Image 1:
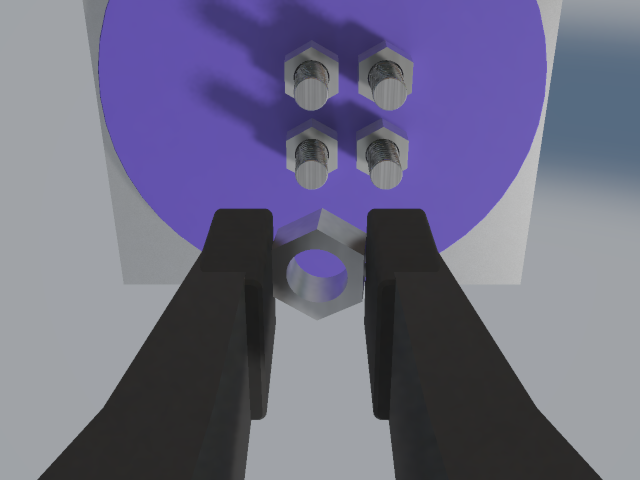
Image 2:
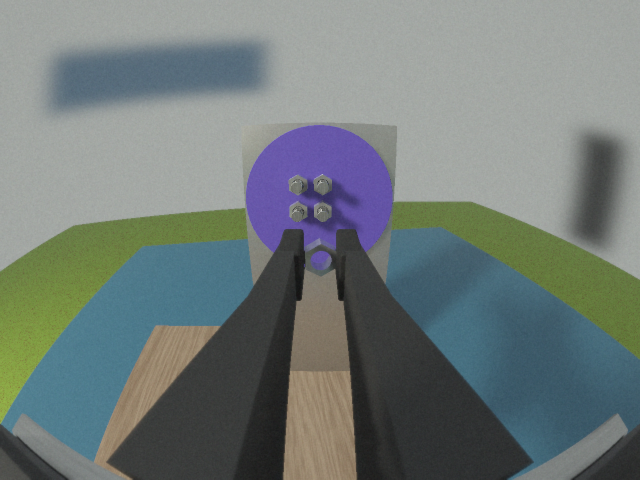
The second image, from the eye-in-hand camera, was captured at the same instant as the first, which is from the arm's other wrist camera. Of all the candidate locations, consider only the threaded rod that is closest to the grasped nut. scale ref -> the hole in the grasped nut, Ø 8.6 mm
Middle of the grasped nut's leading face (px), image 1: (322, 252)
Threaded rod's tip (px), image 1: (311, 94)
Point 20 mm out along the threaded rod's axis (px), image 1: (309, 125)
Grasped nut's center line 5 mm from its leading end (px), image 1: (318, 269)
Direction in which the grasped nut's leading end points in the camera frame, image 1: [0.11, -0.47, 0.87]
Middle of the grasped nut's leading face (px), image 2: (319, 254)
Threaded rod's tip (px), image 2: (322, 216)
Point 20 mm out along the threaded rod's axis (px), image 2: (323, 225)
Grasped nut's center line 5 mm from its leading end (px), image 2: (320, 258)
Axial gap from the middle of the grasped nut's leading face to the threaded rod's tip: 68.1 mm
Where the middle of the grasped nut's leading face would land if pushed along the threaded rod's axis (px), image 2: (319, 213)
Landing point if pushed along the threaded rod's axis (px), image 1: (321, 103)
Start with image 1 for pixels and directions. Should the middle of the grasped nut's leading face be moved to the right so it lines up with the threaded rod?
No
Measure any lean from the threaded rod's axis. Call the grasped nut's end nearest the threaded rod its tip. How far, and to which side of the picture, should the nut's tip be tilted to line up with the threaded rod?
6.5° to the left
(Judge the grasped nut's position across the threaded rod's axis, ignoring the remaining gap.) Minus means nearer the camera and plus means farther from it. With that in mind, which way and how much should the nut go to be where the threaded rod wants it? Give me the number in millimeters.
-2.1 mm
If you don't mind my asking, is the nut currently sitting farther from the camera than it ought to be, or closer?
farther
